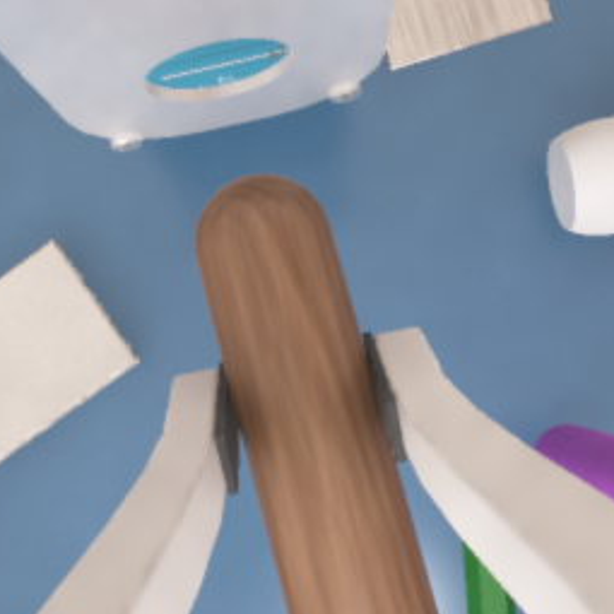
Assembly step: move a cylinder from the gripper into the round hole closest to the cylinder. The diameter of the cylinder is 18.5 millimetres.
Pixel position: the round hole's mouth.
x=219, y=72
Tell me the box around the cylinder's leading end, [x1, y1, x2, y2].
[232, 174, 259, 184]
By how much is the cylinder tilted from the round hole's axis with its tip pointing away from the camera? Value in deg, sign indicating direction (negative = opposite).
0.7
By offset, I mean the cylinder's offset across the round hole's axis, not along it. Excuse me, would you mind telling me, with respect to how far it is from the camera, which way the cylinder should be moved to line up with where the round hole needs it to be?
Nearer the camera
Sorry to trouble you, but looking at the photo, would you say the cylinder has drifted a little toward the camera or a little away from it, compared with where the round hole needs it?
away
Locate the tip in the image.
x=246, y=179
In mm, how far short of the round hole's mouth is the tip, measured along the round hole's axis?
12.7 mm
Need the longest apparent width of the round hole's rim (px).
153 px
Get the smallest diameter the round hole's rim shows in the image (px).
55 px
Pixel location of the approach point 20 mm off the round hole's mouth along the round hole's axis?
x=249, y=222
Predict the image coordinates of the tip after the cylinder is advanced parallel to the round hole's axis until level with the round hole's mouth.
x=227, y=89
